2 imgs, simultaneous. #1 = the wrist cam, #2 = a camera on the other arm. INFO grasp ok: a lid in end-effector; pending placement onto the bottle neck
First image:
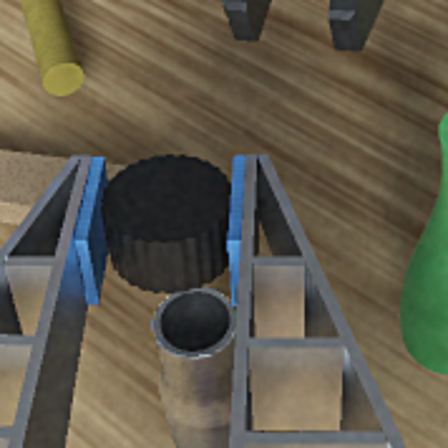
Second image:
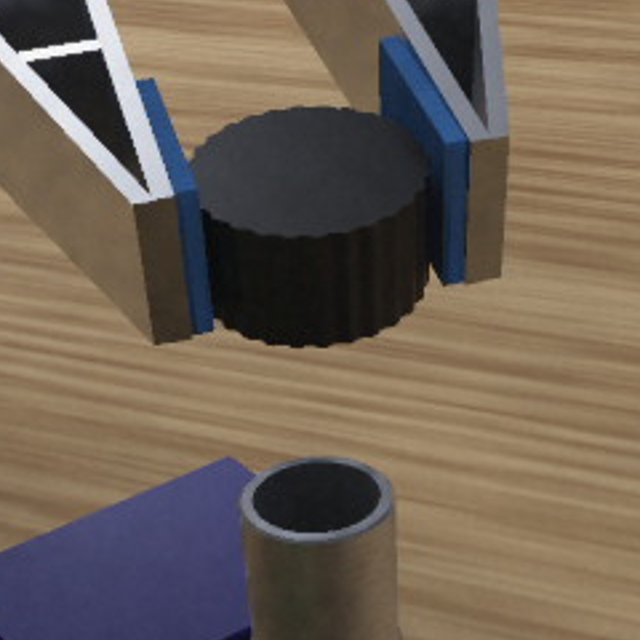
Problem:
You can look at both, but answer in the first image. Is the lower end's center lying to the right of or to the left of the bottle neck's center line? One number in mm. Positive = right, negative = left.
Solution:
-1.2

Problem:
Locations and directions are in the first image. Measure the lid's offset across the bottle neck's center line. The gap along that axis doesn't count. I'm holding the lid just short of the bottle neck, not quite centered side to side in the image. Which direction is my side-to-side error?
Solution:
Leftward.

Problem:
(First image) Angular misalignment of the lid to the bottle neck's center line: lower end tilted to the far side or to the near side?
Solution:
near side

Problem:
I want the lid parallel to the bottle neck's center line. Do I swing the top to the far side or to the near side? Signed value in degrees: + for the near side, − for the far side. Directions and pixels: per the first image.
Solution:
+8.8

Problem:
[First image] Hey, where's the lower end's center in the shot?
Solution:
[172, 247]

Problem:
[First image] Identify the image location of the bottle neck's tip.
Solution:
[194, 321]

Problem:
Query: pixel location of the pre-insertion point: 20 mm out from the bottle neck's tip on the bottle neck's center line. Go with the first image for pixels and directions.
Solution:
[182, 257]

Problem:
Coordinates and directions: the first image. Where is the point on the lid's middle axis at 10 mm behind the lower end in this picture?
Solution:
[167, 202]

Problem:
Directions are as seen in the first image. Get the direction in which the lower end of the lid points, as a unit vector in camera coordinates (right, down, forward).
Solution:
[0.01, 0.75, 0.66]

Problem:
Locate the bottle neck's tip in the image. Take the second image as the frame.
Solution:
[316, 496]

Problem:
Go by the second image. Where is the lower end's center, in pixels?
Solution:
[312, 277]

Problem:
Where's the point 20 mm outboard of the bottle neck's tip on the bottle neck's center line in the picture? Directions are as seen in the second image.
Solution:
[305, 318]

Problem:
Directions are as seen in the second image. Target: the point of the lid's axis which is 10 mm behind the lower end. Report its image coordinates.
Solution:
[307, 181]

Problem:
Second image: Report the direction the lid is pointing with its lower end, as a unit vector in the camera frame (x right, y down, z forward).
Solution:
[0.05, 0.67, 0.74]

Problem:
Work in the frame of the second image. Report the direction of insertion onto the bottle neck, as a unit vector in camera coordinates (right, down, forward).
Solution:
[0.06, 0.78, 0.62]

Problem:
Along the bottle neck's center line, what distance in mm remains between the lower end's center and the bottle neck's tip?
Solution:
23.7 mm

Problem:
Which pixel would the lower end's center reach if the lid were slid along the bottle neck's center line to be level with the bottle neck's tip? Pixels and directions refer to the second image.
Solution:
[325, 491]

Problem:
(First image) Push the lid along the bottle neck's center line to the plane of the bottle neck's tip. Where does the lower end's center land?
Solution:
[188, 323]
